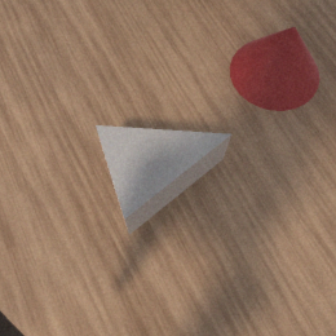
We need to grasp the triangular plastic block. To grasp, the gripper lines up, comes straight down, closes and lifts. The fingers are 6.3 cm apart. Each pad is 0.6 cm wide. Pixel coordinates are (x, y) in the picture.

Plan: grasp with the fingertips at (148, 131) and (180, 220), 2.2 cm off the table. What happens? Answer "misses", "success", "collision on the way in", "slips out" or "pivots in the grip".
success
